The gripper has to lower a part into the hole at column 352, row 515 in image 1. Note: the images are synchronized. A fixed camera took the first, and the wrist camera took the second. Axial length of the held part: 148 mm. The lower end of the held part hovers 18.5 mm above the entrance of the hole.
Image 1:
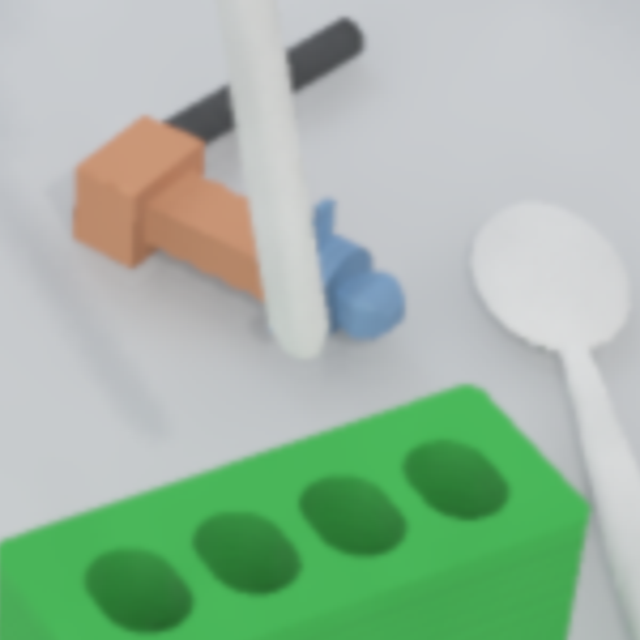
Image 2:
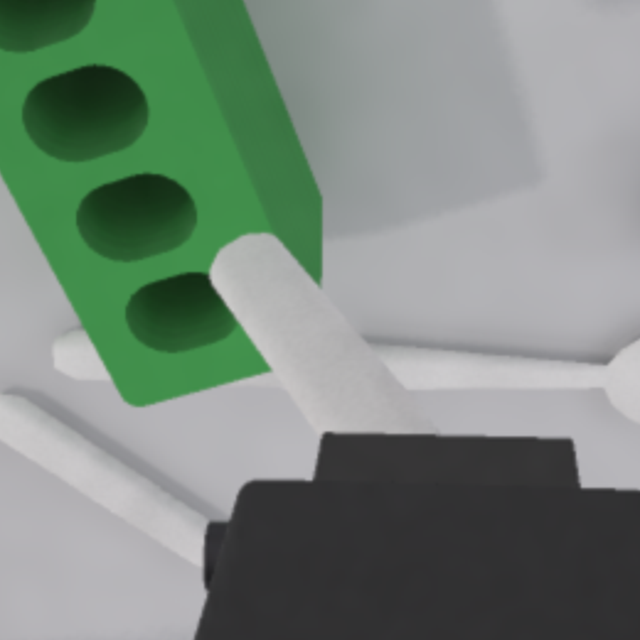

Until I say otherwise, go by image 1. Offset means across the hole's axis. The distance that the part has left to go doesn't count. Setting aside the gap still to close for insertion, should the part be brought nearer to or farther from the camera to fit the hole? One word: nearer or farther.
nearer
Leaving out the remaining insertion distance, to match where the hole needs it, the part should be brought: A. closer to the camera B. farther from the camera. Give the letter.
A
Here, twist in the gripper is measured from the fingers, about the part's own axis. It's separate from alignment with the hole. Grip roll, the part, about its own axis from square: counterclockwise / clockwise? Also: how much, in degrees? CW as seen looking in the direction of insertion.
counterclockwise, 24.3 deg
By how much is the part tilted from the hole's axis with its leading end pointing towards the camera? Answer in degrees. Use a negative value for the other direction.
17.0
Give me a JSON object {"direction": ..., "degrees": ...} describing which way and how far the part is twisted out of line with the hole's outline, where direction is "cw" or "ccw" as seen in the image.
{"direction": "ccw", "degrees": 4.8}
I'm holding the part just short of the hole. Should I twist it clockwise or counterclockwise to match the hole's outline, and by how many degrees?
Clockwise, 4.8 degrees.
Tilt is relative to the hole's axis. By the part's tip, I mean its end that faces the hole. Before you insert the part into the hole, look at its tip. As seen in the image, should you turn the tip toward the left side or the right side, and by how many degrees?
The left side, 13.6 degrees
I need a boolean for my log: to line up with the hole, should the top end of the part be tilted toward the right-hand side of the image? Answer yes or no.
yes
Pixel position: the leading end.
(303,351)
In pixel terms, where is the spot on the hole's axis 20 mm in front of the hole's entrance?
(364,412)
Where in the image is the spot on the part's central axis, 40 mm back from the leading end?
(260,91)
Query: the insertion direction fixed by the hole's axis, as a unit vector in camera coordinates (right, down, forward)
[-0.04, 0.73, 0.68]
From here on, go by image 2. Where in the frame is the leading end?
(238,252)
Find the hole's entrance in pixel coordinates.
(136,218)
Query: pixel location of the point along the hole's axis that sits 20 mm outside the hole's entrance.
(120,293)
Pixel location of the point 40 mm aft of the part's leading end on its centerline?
(338,382)
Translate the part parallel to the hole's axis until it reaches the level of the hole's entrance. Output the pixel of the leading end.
(245,185)
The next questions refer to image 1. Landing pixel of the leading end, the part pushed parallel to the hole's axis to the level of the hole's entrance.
(294,445)
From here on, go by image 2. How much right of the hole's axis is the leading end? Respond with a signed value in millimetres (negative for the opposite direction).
14.8
